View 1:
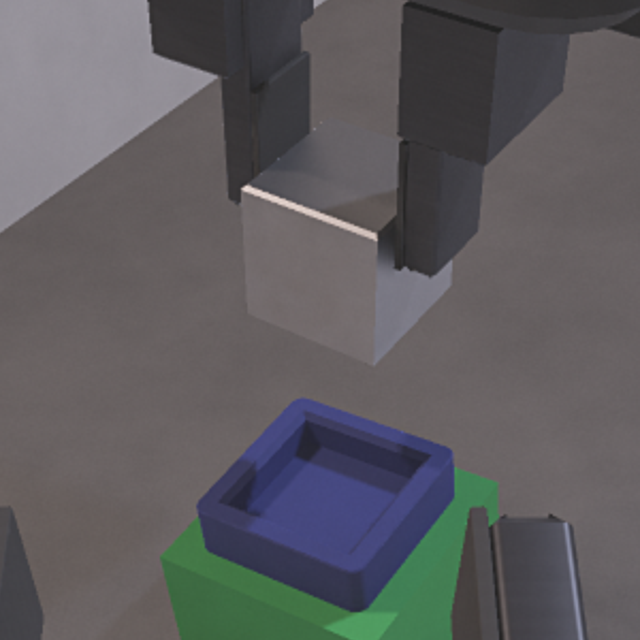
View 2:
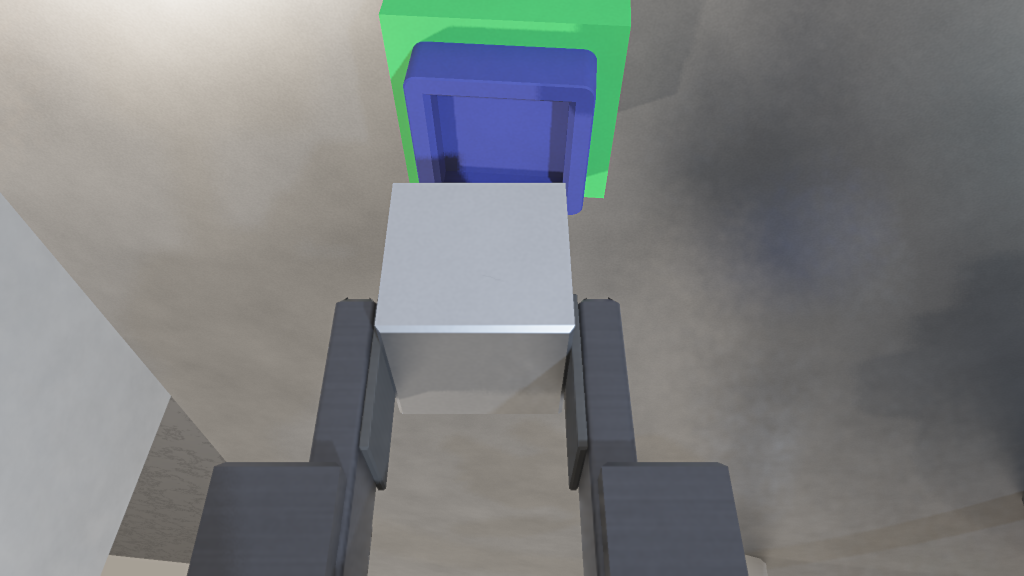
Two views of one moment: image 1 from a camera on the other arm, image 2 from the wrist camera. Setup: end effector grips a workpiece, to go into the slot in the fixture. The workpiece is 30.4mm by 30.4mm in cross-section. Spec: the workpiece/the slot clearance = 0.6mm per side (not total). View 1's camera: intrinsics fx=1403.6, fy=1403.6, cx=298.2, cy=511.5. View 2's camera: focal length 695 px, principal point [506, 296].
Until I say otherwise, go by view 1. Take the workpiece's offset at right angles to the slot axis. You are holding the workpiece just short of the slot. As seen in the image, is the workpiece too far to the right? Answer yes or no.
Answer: Yes

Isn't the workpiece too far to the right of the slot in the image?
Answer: Yes

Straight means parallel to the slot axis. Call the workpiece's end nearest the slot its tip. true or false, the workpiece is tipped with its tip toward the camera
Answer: false

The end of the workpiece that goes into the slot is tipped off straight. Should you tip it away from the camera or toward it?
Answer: toward

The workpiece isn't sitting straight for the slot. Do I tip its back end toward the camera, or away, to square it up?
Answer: Away

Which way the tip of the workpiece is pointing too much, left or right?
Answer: It points too much to the left.

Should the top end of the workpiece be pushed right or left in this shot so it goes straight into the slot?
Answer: Left.

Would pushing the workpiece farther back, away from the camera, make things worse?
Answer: Yes

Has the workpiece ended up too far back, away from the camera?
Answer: Yes

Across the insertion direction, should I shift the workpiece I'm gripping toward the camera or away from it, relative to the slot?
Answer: I should shift it toward the camera.
